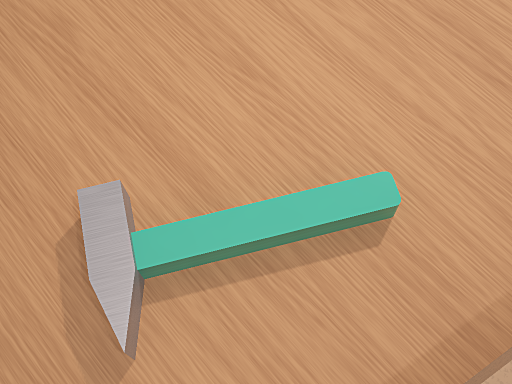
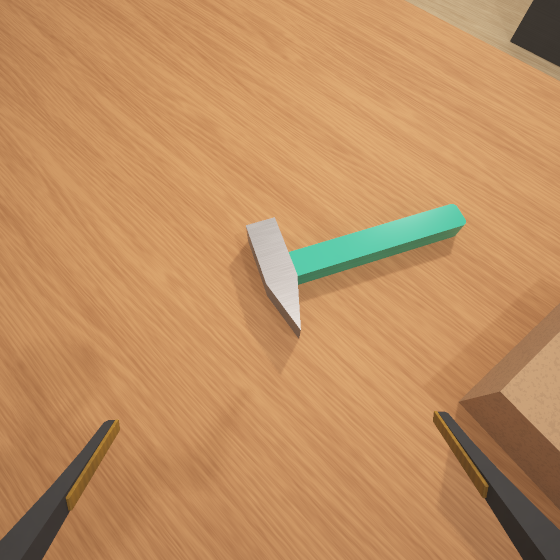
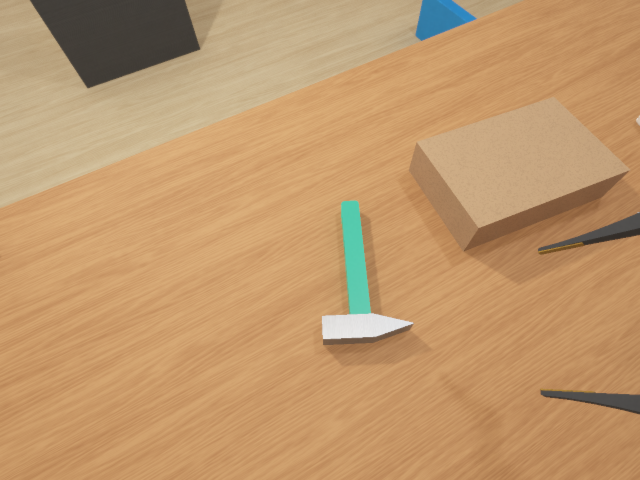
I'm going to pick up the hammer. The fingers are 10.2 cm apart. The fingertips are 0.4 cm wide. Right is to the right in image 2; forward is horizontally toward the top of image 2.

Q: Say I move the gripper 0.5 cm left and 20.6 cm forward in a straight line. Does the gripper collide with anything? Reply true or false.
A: false
